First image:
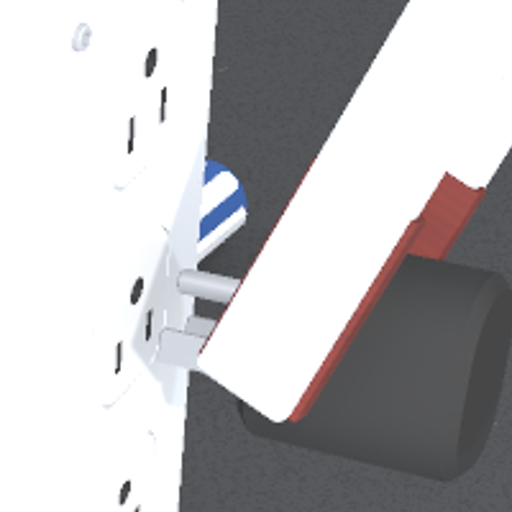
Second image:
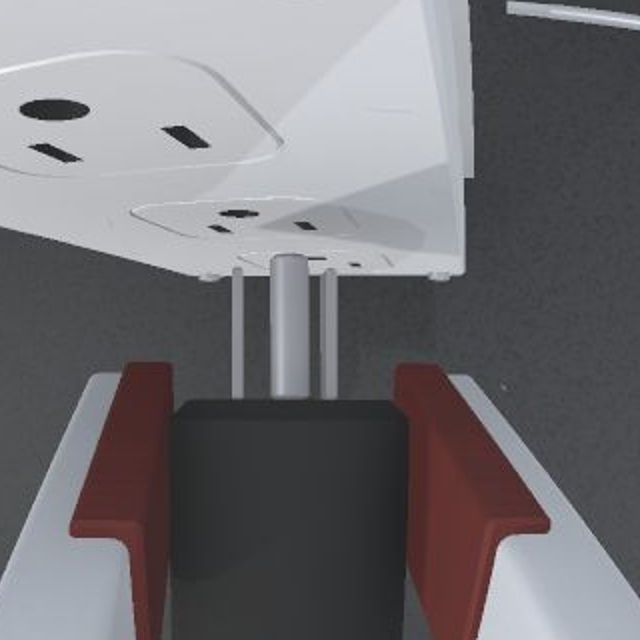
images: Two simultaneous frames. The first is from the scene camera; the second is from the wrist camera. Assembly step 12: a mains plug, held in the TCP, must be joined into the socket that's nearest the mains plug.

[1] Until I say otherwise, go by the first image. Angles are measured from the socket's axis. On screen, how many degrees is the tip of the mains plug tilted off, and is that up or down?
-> 3°, down
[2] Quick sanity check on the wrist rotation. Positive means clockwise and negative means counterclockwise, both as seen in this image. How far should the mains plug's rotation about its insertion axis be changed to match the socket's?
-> -18°
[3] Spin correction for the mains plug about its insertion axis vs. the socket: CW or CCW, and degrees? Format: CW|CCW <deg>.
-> CCW 18
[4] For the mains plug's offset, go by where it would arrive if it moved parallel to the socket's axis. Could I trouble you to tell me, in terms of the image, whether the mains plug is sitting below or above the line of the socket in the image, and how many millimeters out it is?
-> Above, 3.4 mm
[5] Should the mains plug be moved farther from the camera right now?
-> No
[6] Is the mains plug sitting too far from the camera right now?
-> Yes
